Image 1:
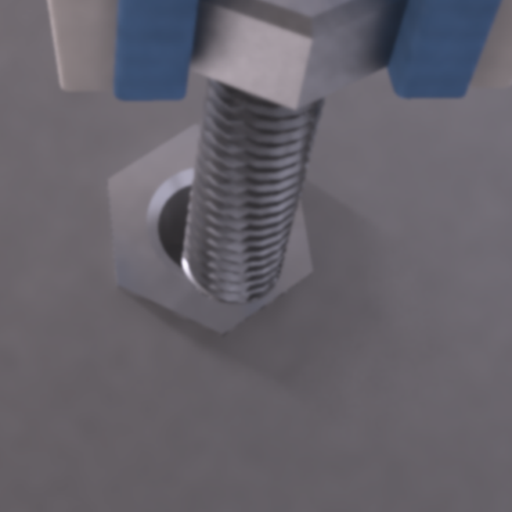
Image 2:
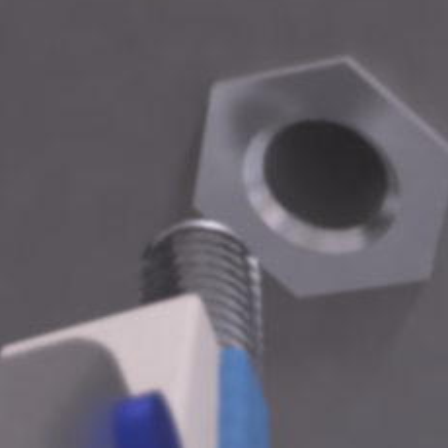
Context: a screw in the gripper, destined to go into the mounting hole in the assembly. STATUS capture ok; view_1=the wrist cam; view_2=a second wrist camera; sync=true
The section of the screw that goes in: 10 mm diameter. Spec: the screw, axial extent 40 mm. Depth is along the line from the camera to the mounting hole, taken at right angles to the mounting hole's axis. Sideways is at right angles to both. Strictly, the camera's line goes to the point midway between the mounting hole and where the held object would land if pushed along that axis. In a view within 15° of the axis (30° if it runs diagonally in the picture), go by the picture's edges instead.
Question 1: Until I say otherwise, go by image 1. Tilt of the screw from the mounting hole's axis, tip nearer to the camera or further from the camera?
Nearer

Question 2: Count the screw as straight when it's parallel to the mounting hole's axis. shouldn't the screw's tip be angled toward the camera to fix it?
no

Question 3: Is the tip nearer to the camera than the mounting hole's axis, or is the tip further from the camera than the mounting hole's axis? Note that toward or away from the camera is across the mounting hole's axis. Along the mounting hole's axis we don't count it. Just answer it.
Nearer

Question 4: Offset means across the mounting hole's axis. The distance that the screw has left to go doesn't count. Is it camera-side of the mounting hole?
Yes.

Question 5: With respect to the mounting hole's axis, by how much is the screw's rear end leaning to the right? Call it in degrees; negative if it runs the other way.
-6

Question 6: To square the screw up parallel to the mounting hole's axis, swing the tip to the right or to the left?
Left

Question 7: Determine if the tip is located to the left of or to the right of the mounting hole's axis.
Right

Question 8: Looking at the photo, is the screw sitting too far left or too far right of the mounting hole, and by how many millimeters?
Too far right, 4 mm
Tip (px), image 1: [230, 265]
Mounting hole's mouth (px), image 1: [208, 224]
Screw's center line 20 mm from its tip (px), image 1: [257, 129]
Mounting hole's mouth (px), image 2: [320, 184]
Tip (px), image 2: [199, 269]
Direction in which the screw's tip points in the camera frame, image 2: [-0.01, -0.32, 0.95]
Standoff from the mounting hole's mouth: 10 mm
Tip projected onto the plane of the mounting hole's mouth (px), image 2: [236, 199]
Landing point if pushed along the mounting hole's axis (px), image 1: [218, 294]
